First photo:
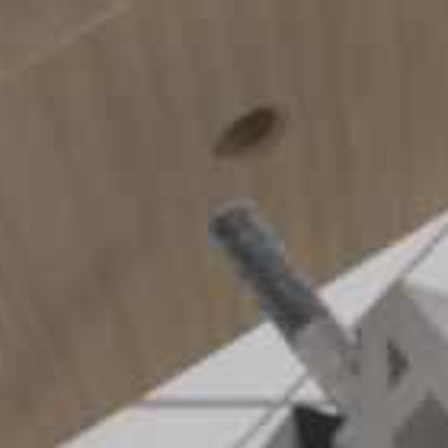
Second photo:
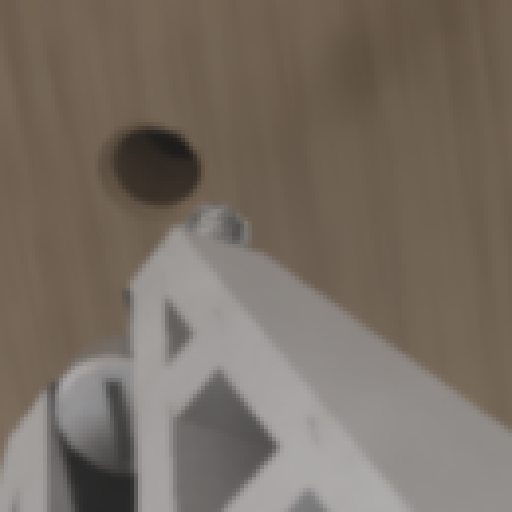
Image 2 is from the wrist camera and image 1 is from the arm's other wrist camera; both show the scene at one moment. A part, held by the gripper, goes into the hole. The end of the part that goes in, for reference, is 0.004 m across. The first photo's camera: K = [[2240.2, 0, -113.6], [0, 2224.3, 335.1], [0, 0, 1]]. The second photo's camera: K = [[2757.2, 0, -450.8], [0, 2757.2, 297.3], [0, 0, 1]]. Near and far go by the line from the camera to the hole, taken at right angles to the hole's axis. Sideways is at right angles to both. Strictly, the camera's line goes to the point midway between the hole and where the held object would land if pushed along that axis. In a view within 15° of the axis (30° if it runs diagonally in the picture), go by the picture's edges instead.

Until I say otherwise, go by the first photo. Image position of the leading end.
[226, 217]
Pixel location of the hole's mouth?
[249, 139]
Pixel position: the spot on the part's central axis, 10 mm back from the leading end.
[302, 319]
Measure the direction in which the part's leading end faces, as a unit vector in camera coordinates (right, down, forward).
[-0.46, -0.74, 0.49]
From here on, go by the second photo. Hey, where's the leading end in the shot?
[218, 231]
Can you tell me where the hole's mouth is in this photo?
[153, 172]
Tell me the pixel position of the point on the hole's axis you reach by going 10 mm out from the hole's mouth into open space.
[110, 247]
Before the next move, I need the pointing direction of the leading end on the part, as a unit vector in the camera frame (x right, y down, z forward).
[0.43, -0.49, 0.76]
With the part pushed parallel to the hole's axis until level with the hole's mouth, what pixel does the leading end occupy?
[239, 190]
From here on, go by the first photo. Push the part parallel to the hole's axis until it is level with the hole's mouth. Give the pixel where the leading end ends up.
[186, 165]
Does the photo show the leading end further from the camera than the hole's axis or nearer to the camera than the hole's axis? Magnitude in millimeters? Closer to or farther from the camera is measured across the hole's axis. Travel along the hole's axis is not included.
2.5 mm nearer
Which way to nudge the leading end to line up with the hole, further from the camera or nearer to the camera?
further
